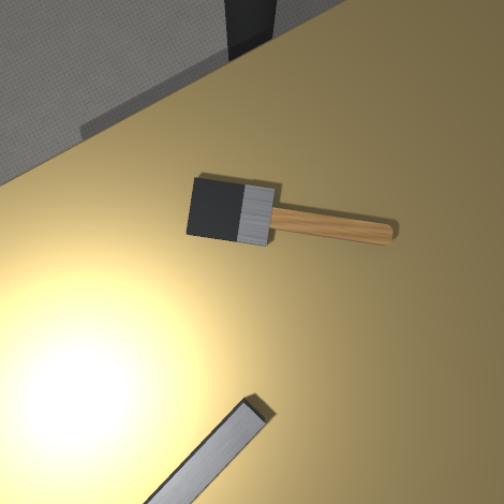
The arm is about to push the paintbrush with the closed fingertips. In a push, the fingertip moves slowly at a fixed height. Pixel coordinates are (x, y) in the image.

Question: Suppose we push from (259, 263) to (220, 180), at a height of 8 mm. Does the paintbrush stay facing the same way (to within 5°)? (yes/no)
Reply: no
